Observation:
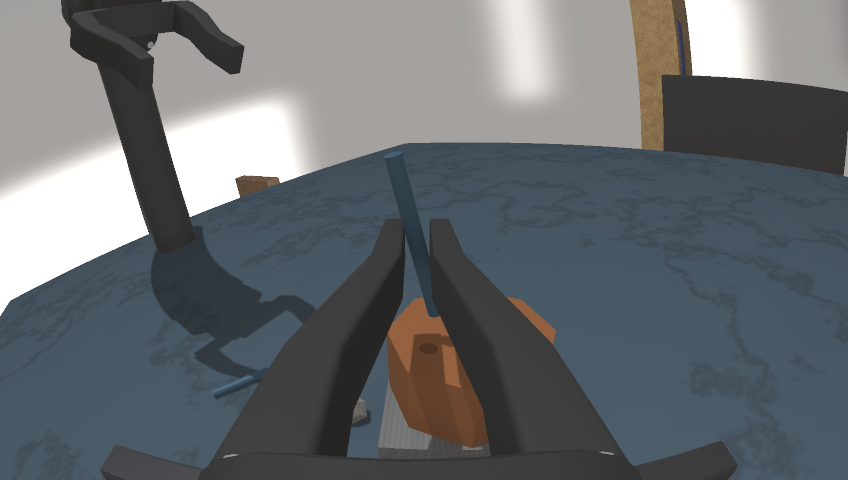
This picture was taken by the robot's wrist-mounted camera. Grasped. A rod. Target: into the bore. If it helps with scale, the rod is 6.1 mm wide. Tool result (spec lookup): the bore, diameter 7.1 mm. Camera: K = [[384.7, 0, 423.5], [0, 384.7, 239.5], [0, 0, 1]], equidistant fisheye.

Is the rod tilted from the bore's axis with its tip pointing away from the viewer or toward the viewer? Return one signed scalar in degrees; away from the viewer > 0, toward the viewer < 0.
5
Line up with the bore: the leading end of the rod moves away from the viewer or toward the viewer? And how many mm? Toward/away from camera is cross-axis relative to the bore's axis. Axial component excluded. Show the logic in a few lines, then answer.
Tip at (435, 312), bore at (428, 348)
Gap along the axis ≈ 14.3 mm
Pushed straight in, it lands at (434, 341)
Its miss has a component of 7.2 px away from the viewer
Scale that way ≈ 1.52 px/mm
Offset = 7.2 / 1.52 = 4.7 mm
So: Toward, 4.7 mm
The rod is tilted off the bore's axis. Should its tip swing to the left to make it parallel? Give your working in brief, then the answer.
Tip at (435, 312)
50 mm back along its center line: (403, 193)
If it were straight, that would be at (437, 186)
The difference has a component of 34.1 px to the left
At about 3.01 px/mm, that's 34.1 / 3.01 = 11.3 mm
Its back end leans asin(11.3 / 50) = 13° that way, so its tip points to the right
So: Yes
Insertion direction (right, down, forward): [0.00, 0.92, 0.38]
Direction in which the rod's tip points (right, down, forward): [0.23, 0.87, 0.44]
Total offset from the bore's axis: 5.4 mm
